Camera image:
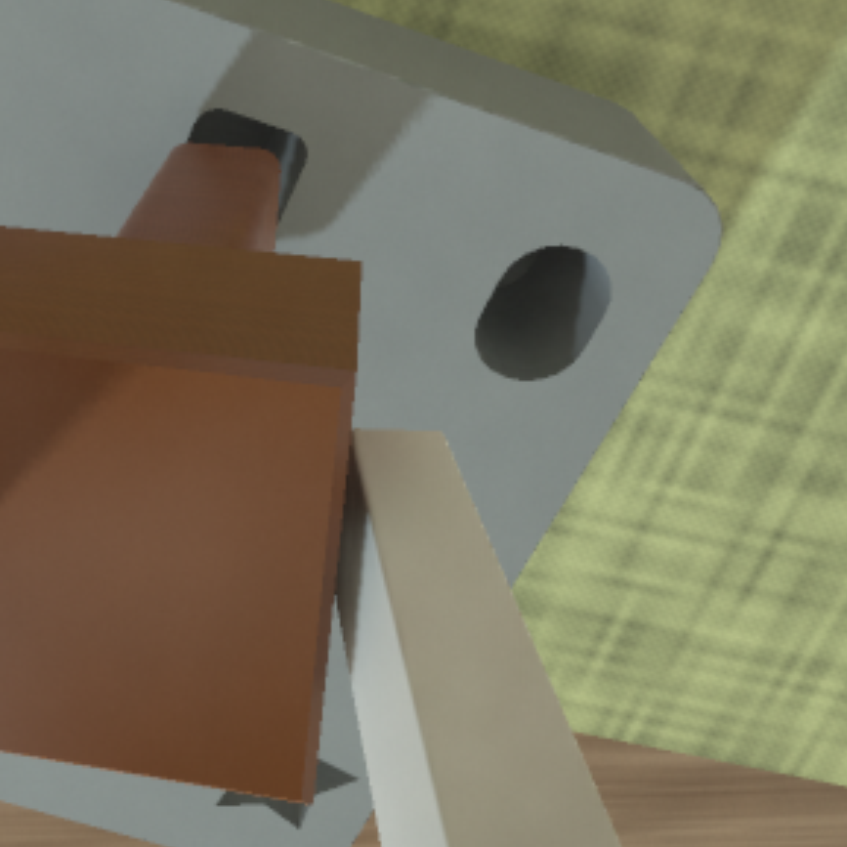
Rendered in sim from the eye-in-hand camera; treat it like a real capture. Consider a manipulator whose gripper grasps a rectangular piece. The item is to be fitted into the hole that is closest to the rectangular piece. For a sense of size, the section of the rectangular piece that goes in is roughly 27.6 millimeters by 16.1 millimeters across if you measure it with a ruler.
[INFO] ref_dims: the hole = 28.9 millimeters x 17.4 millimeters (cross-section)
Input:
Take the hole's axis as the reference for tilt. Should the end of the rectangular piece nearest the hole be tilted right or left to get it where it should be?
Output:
left
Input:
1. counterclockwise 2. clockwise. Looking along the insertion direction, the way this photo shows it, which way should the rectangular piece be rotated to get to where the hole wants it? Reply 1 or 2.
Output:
2
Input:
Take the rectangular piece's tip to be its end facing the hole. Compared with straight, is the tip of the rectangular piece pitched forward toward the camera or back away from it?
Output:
The tip is pitched back away from the camera.
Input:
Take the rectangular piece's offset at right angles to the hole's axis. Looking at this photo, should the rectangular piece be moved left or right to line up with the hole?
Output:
It should be moved right.
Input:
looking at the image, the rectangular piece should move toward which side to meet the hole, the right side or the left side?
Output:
the right side
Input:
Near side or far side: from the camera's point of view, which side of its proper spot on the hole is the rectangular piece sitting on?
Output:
Far side
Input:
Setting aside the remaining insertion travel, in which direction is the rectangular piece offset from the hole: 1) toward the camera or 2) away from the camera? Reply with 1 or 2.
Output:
2
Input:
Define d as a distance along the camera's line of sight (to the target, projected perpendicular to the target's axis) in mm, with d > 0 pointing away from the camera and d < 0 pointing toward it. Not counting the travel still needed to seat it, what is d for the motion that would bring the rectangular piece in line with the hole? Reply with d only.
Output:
-2
